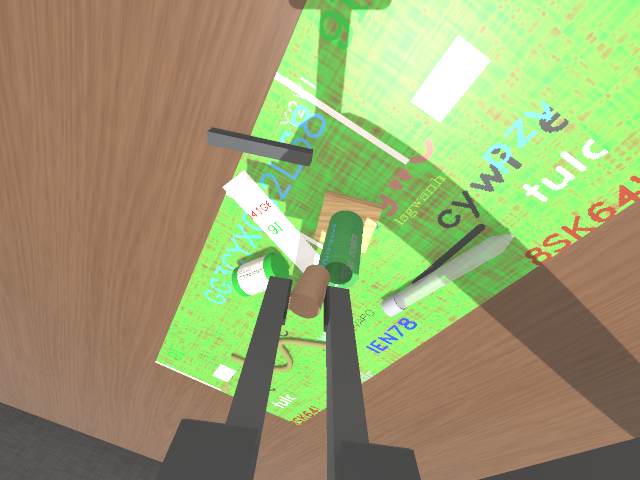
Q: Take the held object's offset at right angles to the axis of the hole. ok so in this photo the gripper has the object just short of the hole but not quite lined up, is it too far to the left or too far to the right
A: too far to the left
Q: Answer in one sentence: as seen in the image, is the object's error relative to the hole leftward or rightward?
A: Its error is leftward.
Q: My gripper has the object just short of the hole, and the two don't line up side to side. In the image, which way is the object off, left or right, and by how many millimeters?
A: Left, 11 mm
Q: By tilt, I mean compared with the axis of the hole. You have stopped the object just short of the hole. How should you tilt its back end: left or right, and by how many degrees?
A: Right, 7°
